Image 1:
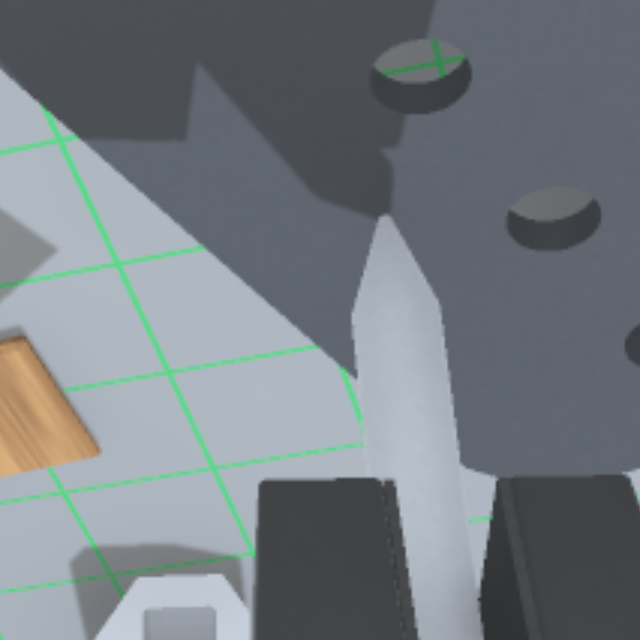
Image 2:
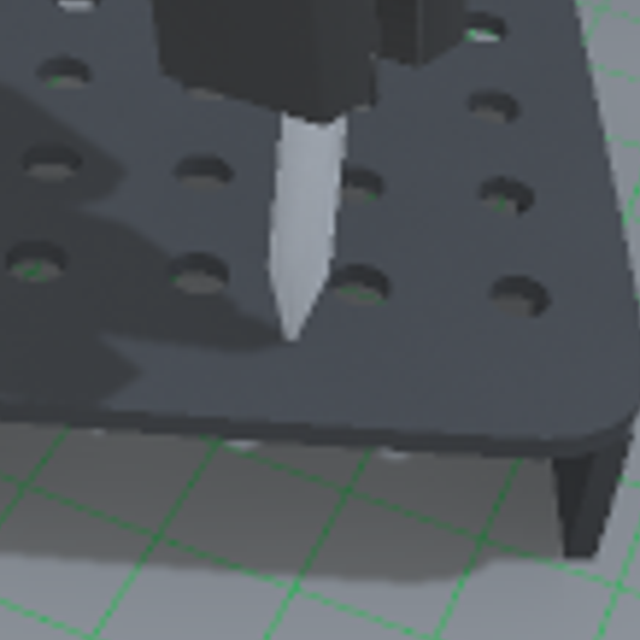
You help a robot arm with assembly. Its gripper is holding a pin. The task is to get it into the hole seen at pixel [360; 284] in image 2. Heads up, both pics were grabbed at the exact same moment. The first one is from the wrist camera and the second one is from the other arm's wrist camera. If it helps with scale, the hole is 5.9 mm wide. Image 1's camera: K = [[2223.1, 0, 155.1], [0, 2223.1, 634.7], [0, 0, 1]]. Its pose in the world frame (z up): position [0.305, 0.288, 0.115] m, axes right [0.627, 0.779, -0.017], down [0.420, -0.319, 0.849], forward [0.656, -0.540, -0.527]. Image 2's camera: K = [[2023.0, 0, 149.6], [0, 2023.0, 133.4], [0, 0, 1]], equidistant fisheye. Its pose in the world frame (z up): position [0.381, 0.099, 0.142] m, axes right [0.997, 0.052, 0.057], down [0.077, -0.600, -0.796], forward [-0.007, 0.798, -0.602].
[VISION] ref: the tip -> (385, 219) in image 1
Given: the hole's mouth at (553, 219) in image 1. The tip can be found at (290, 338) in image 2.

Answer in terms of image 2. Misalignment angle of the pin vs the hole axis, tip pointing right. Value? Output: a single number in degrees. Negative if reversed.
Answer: 1
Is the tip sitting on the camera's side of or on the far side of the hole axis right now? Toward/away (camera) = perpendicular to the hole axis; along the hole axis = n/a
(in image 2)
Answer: Camera's side
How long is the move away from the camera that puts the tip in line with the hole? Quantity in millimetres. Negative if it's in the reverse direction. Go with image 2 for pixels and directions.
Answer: 9
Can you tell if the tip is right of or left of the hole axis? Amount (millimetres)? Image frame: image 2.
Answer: Left, 6 mm
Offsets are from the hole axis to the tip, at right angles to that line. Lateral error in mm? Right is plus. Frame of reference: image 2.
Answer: -6 mm
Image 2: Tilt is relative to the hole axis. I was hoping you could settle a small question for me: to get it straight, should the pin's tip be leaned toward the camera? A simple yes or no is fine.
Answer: No
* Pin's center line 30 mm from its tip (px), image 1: (430, 614)
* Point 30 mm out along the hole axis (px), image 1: (595, 630)
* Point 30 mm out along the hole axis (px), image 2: (403, 15)
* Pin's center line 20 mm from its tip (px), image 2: (311, 152)
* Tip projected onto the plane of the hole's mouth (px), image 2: (290, 339)
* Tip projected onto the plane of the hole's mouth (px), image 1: (385, 217)
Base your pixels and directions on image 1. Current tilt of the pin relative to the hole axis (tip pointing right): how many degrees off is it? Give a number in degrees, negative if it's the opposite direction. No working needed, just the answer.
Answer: -3
